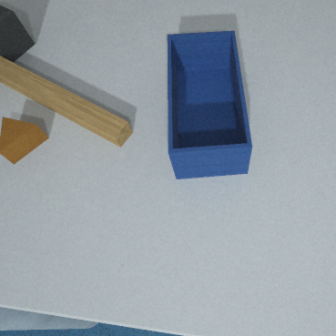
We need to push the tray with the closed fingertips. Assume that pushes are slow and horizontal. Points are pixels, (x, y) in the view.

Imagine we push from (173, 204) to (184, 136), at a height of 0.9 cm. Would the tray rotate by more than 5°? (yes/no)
yes
